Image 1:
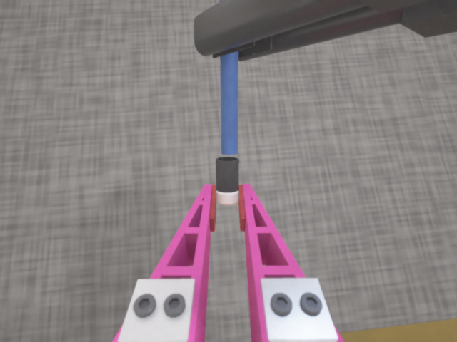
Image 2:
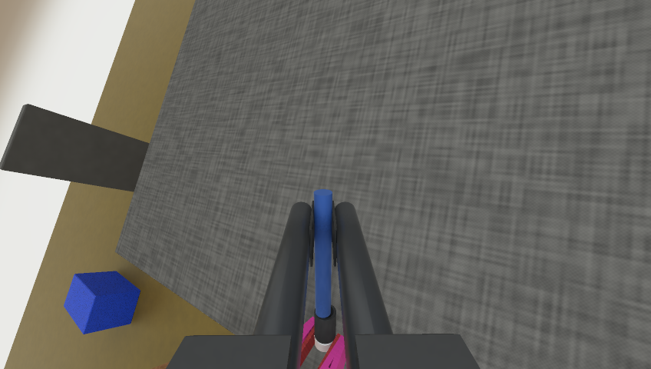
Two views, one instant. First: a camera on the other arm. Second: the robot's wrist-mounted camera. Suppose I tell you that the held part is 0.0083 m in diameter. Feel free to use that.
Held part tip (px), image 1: (229, 153)
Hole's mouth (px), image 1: (227, 158)
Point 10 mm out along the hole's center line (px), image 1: (227, 139)
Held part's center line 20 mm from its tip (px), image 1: (229, 112)
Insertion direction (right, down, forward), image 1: [0.00, 0.97, 0.25]
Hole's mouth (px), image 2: (325, 311)
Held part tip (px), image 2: (323, 311)
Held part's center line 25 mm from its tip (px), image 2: (323, 272)
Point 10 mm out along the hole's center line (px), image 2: (325, 296)
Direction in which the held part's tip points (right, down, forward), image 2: [0.00, 0.95, 0.32]
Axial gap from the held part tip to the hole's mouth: 3.4 mm
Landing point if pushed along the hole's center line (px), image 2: (323, 316)
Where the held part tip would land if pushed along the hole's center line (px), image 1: (229, 160)

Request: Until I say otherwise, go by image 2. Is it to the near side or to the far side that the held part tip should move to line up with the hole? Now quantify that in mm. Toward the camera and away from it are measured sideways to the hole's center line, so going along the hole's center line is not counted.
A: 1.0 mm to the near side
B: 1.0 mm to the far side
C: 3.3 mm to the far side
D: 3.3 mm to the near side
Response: C

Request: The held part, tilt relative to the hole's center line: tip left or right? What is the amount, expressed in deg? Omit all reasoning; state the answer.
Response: 0°
